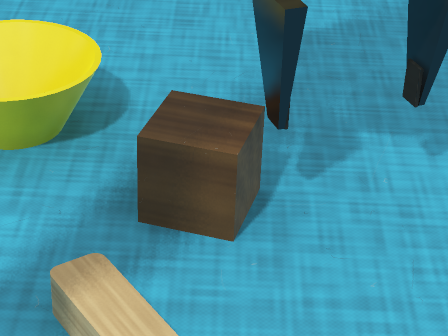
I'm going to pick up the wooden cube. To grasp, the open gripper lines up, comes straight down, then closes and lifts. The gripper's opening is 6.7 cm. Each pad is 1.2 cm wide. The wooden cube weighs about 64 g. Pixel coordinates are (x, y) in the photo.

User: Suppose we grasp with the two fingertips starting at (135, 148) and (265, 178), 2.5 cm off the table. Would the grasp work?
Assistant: Yes.
